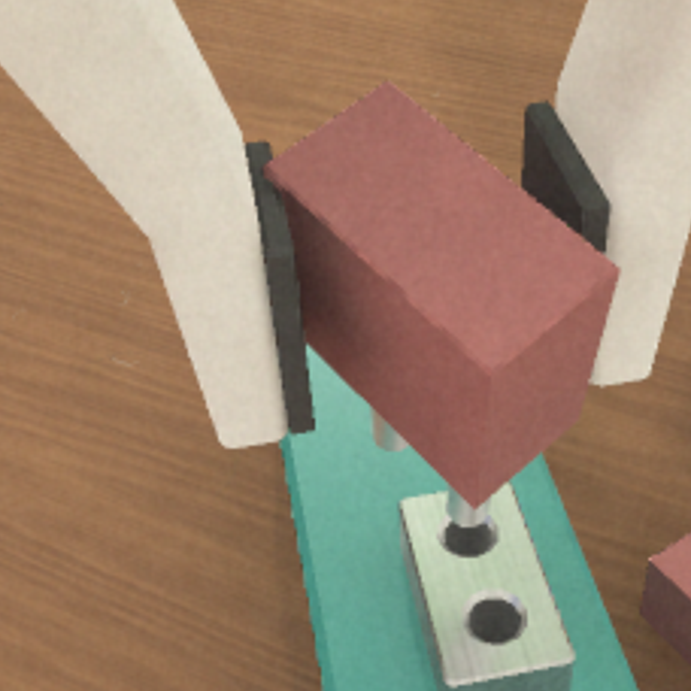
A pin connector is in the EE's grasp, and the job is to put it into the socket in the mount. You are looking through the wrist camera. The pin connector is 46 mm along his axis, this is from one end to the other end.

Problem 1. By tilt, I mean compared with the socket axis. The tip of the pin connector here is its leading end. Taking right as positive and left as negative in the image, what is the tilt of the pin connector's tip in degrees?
-2°

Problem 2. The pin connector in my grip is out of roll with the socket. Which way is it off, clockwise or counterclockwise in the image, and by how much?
Counterclockwise, by 30°.

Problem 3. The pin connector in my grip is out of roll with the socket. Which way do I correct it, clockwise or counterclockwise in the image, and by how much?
Clockwise, by 30°.

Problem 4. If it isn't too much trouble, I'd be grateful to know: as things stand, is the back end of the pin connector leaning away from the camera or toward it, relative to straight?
Toward

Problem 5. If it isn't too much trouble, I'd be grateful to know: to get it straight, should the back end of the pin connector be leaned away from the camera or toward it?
Away

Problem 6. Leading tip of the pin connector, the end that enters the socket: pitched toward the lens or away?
Away

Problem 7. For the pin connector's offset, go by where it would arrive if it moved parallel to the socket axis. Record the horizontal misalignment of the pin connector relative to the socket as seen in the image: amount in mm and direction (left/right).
5.7 mm left

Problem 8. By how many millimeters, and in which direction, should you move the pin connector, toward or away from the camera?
4.2 mm toward the camera

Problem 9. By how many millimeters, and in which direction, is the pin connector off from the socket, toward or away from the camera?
4.2 mm away from the camera

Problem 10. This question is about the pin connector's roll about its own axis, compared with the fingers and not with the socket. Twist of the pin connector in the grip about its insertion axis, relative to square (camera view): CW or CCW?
CCW
